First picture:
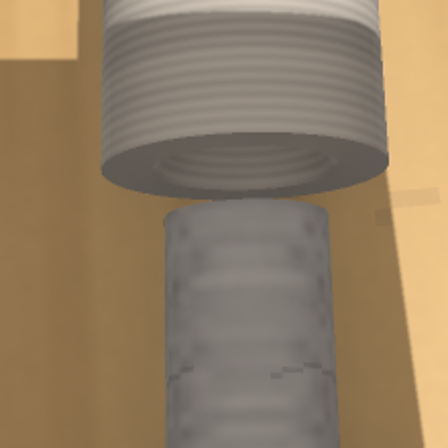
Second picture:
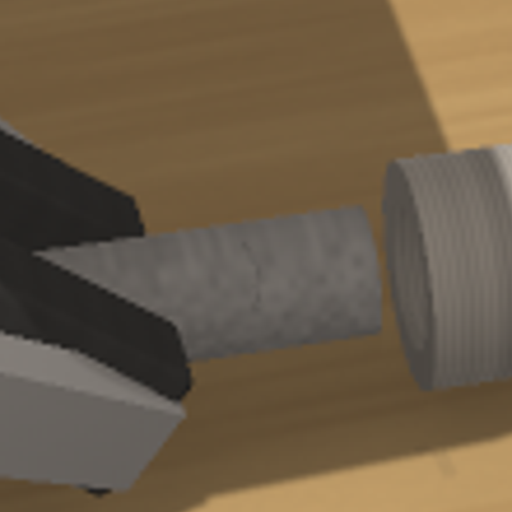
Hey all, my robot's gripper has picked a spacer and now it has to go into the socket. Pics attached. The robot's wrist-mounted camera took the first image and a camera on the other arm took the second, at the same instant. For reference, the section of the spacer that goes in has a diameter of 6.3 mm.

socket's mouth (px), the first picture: (245, 169)
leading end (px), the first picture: (246, 216)
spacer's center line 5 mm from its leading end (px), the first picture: (250, 351)
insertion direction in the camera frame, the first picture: [-0.03, -0.92, 0.40]
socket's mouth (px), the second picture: (408, 276)
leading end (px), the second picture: (368, 270)
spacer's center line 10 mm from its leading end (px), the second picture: (166, 299)
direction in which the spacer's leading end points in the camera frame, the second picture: [0.97, -0.17, 0.15]
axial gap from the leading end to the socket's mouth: 2.0 mm
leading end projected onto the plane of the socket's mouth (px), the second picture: (408, 264)
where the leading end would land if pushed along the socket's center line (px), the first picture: (244, 165)
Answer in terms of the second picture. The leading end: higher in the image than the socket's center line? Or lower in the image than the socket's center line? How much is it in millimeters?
higher, 0.6 mm
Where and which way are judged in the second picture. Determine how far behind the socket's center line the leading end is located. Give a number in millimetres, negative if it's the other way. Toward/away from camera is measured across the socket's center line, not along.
-0.4
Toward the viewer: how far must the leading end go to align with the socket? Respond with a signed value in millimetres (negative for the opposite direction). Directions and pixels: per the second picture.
-0.4
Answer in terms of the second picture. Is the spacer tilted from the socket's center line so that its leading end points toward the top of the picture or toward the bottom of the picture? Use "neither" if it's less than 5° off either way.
neither
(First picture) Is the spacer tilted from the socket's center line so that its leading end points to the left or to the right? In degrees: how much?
0°
